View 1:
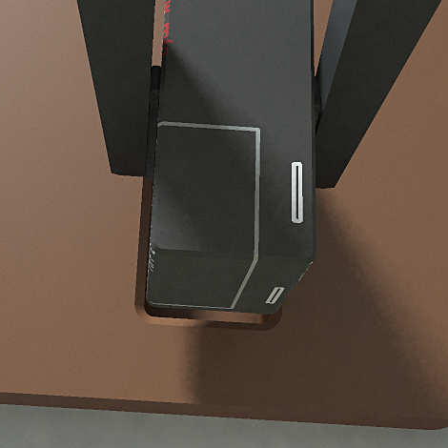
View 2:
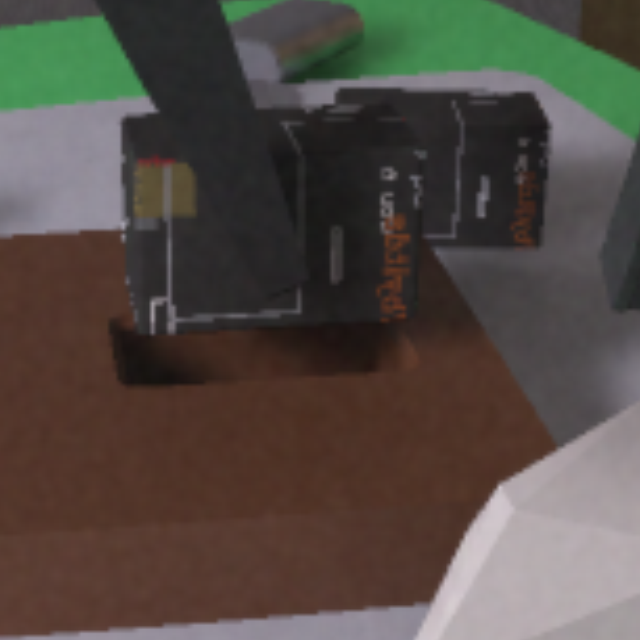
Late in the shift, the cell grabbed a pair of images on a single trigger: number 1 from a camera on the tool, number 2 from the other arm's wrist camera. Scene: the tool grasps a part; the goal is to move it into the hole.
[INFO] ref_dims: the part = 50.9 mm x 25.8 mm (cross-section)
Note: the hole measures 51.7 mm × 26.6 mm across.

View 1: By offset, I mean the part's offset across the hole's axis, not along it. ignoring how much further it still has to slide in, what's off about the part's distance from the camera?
it's too close
